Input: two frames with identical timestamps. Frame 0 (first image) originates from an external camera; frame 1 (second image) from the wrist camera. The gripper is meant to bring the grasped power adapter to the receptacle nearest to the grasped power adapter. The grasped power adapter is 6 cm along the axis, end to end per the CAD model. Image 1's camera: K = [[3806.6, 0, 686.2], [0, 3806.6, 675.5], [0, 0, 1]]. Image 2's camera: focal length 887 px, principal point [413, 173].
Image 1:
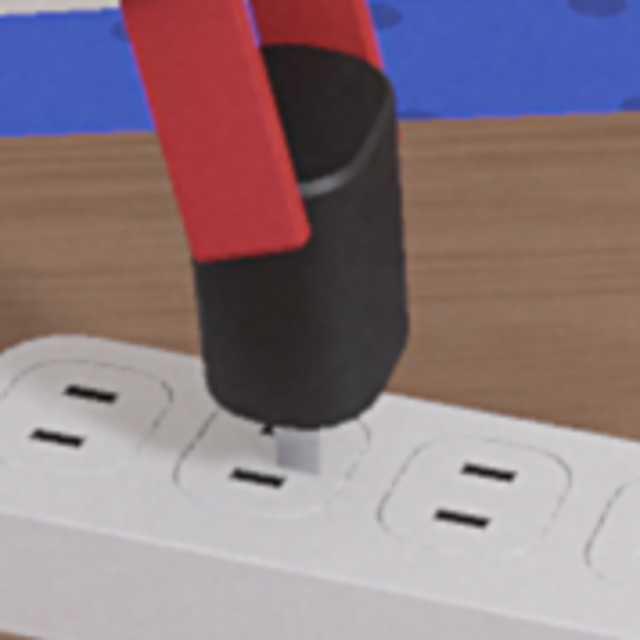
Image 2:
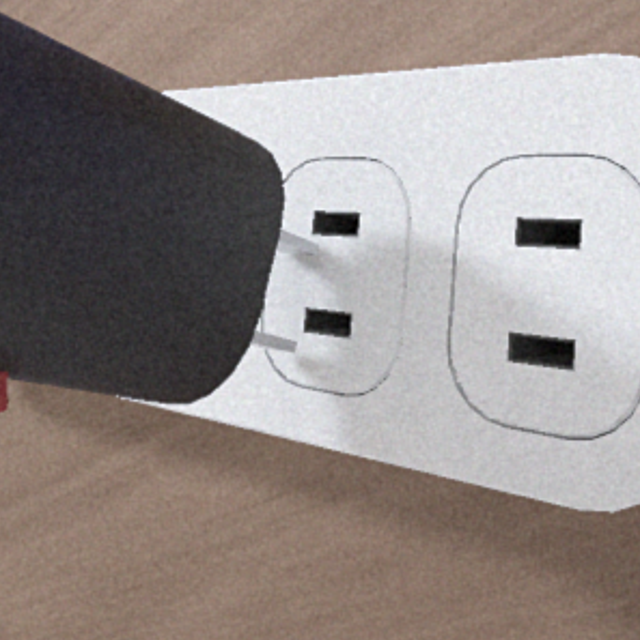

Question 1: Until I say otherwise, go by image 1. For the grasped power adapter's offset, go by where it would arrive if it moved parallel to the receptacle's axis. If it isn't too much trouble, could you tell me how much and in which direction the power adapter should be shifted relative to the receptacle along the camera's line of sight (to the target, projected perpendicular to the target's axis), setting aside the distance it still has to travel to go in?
2 mm toward the camera
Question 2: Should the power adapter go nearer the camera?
Yes
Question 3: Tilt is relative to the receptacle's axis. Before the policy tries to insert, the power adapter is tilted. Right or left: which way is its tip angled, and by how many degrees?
Right, 4 degrees
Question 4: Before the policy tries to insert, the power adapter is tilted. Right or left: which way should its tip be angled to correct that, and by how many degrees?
Left, 4 degrees
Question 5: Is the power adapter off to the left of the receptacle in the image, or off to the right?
It's off to the right.
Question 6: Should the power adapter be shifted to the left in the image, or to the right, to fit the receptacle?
It should be shifted to the left.
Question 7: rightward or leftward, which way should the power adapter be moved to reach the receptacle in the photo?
leftward
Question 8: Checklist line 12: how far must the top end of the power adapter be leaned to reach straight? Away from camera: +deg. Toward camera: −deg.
11°
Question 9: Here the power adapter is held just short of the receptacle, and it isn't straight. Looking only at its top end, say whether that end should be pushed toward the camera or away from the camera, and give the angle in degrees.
Away from the camera, 11°
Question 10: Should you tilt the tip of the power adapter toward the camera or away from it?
toward
